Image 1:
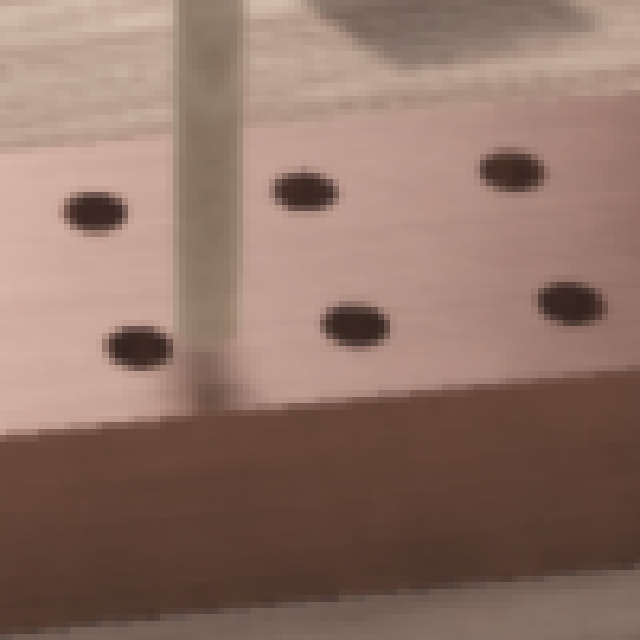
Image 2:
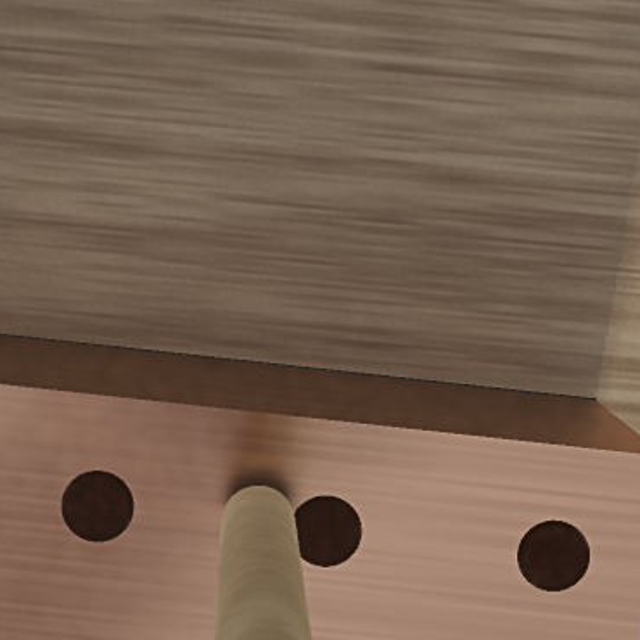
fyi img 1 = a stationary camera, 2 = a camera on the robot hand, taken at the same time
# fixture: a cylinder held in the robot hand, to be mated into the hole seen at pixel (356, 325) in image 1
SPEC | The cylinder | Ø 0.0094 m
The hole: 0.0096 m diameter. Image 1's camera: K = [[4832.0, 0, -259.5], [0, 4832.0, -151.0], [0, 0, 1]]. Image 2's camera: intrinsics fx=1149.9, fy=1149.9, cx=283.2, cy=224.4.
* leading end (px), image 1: (207, 324)
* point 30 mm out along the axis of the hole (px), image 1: (368, 150)
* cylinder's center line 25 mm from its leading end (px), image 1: (208, 181)
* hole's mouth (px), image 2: (97, 506)
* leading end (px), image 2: (258, 522)
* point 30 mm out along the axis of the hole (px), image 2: (50, 591)
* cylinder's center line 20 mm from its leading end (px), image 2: (260, 575)
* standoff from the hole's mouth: 4.2 mm
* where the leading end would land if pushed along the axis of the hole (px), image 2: (259, 512)
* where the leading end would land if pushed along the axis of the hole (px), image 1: (206, 348)
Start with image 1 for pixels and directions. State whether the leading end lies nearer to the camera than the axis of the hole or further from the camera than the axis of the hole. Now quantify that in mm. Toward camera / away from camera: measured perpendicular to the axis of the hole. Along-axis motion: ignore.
7.1 mm nearer
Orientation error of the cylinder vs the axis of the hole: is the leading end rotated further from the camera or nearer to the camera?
further
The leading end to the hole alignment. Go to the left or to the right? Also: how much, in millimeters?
20.1 mm right
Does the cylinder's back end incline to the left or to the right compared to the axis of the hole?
left
